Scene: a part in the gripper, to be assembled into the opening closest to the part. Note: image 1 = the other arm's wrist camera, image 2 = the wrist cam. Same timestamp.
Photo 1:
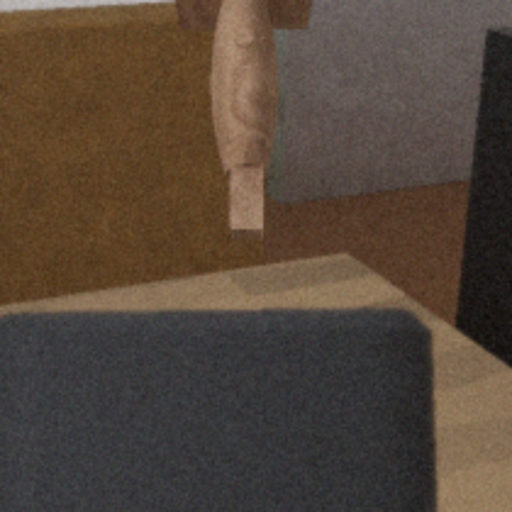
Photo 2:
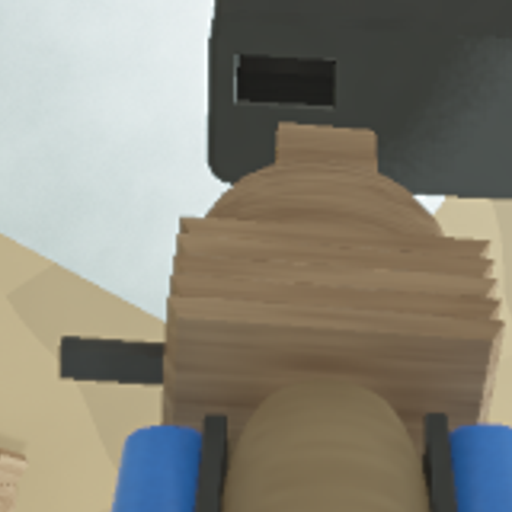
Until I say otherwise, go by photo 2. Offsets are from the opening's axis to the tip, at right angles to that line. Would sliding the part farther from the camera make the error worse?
No
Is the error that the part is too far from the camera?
No
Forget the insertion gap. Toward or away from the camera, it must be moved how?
Away from the camera
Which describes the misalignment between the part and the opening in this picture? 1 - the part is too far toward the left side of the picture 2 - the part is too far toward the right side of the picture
2
